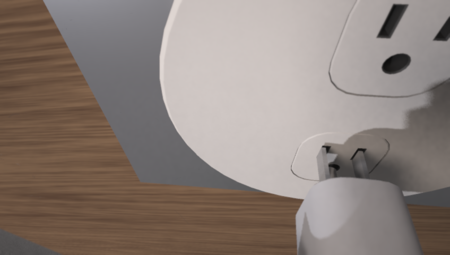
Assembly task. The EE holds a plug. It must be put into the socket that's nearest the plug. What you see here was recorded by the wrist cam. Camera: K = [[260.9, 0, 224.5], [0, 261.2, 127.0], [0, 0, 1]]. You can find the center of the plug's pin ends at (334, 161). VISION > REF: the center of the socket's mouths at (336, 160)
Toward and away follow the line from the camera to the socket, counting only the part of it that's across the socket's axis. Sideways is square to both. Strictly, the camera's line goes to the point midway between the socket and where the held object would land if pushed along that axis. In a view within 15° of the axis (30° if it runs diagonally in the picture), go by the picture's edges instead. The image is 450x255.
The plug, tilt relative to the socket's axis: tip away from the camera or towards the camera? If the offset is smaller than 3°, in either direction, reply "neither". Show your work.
Tip at (334, 161)
30 mm back along its center line: (348, 245)
If it were straight, that would be at (351, 245)
The difference has a component of 0.8 px towards the camera
At about 1.0 px/mm, that's 0.8 / 1.0 = 0.8 mm
Its tail end leans asin(0.8 / 30) = 2° that way, so its tip points away from the camera
Answer: neither
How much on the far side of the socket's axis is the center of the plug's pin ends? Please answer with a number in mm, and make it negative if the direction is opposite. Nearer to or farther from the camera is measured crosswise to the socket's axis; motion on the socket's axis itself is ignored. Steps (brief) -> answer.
Tip at (334, 161), socket at (336, 160)
Gap along the axis ≈ 2.4 mm
Pushed straight in, it lands at (333, 155)
Its miss has a component of 5.0 px towards the camera
Scale that way ≈ 1.39 px/mm
Offset = 5.0 / 1.39 = 3.6 mm
Answer: -3.6
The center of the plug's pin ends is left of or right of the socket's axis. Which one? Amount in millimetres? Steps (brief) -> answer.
Tip at (334, 161), socket at (336, 160)
Gap along the axis ≈ 2.4 mm
Pushed straight in, it lands at (333, 155)
Its miss has a component of 2.2 px left
Scale that way ≈ 2.79 px/mm
Offset = 2.2 / 2.79 = 0.8 mm
Answer: Left, 0.8 mm
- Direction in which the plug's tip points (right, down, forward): [0.12, -0.76, 0.64]
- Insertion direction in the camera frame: [0.09, -0.77, 0.63]
